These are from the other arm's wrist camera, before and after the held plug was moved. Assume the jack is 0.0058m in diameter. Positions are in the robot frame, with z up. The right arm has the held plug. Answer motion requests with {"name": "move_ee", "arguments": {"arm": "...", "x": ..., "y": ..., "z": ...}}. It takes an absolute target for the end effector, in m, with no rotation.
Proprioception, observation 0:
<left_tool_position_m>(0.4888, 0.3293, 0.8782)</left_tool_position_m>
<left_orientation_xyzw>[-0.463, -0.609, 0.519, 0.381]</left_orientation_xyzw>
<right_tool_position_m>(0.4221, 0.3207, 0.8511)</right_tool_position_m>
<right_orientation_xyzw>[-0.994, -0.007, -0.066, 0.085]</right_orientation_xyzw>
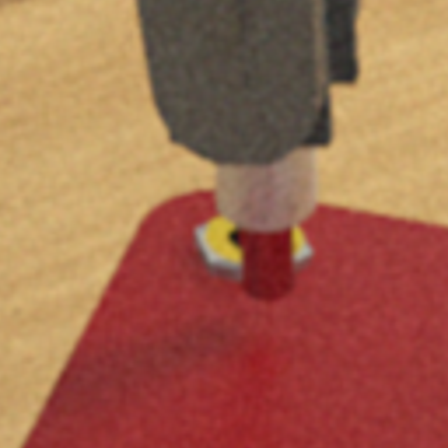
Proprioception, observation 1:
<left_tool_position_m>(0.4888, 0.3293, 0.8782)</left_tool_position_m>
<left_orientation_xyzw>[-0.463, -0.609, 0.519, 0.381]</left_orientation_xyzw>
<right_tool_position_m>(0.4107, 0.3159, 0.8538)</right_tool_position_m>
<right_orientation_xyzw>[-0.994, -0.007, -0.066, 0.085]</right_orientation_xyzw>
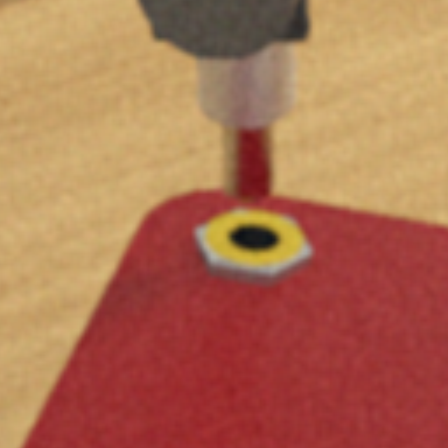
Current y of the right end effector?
0.3159
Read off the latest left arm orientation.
[-0.463, -0.609, 0.519, 0.381]
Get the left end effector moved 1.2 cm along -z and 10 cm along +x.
{"name": "move_ee", "arguments": {"arm": "left", "x": 0.5888, "y": 0.3293, "z": 0.8662}}
